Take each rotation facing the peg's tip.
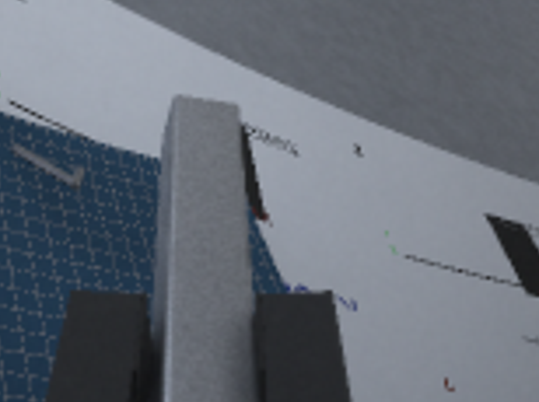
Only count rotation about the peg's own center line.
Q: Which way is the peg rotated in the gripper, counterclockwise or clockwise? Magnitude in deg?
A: Counterclockwise, 13°
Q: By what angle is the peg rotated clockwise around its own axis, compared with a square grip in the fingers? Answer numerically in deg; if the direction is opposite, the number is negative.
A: -13
